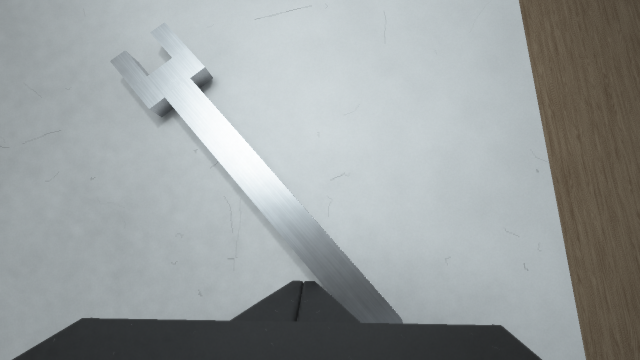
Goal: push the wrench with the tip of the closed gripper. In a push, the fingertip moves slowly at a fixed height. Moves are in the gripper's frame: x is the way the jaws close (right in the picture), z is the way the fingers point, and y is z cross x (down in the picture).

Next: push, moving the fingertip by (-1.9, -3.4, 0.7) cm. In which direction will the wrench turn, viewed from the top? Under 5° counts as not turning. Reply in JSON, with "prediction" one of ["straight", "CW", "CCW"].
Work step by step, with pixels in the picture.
The push goes from (303, 290) to (269, 219).
In the picture, it goes mostly up.
The center of mass is at (241, 160).
The push's line passes through the center of mass.
Pushing up, through the center of mass, slides it with almost no turn.
Answer: {"prediction": "straight"}

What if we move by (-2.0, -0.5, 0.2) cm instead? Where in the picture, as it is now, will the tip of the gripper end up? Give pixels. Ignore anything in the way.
(265, 278)

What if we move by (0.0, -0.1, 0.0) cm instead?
(303, 289)
